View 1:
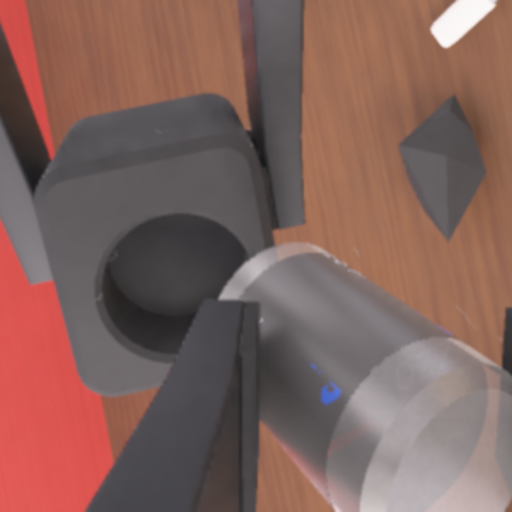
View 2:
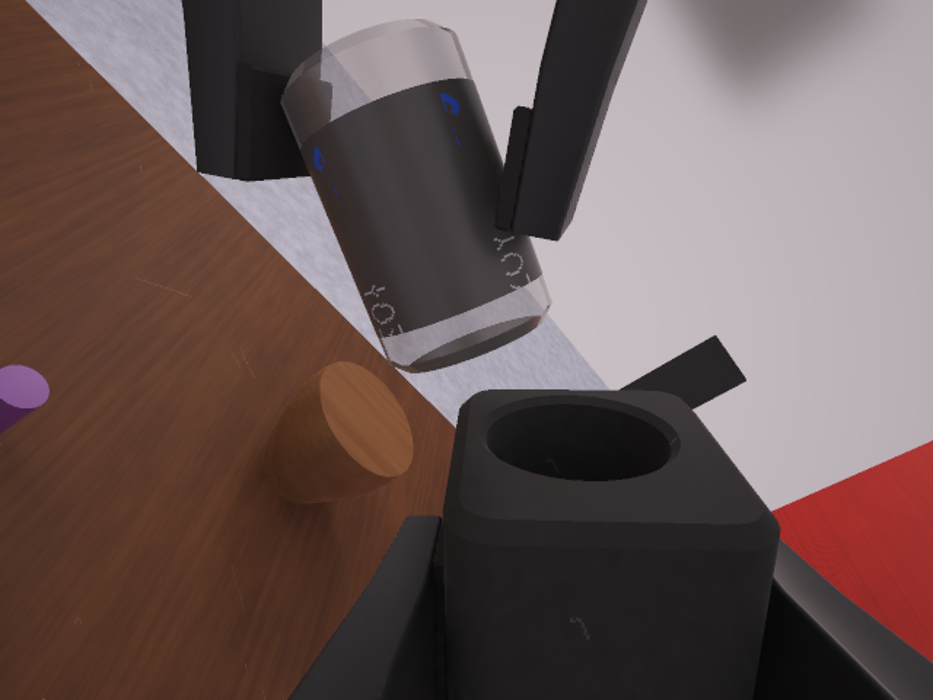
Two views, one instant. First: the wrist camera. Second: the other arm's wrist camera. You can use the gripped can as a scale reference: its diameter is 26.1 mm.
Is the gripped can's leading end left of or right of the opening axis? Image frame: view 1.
Right

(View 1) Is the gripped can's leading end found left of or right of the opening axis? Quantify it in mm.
Right, 16 mm

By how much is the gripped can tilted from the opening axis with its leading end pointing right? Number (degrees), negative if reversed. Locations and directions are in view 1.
-21

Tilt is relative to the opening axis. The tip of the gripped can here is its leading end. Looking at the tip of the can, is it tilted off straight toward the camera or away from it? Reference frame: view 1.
Toward

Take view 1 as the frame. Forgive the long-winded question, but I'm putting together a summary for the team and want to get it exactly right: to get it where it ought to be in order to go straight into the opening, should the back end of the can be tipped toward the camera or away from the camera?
Toward
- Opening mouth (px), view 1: (178,288)
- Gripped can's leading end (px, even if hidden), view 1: (275,312)
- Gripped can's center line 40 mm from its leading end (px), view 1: (445,463)
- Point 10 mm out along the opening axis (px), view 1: (180,314)
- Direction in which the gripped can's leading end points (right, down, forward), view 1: [-0.48, -0.20, 0.86]
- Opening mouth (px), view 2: (576,431)
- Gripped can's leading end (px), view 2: (474,343)
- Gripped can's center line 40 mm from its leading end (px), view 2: (372,78)
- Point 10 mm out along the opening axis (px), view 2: (579,369)
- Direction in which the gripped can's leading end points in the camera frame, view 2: [0.36, 0.92, 0.17]
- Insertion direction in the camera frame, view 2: [0.01, 0.95, 0.30]
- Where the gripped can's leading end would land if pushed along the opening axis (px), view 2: (475,425)
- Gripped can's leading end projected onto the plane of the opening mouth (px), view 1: (264,277)

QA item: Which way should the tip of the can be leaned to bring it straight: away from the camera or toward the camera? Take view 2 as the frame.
The tip should be leaned 5° away from the camera.

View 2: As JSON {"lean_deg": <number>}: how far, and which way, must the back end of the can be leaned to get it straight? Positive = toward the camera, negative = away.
{"lean_deg": 5}
